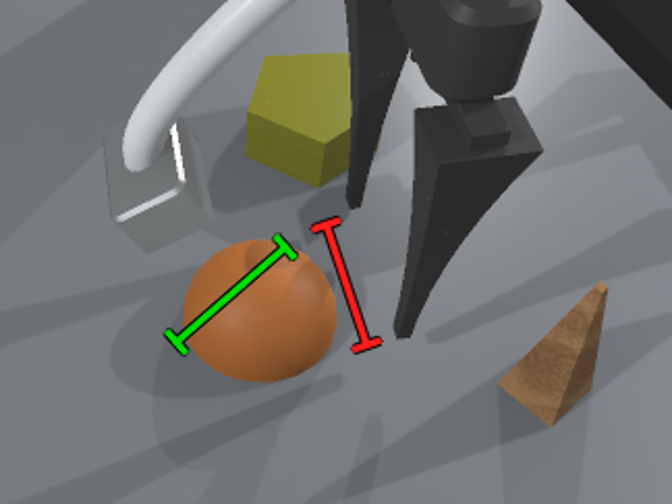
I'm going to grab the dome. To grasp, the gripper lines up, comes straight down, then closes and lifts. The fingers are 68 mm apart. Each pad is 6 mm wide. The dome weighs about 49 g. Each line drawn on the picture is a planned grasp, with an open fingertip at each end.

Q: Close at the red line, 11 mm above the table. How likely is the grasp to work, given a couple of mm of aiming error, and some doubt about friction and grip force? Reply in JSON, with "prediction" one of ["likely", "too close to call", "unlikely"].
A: {"prediction": "unlikely"}
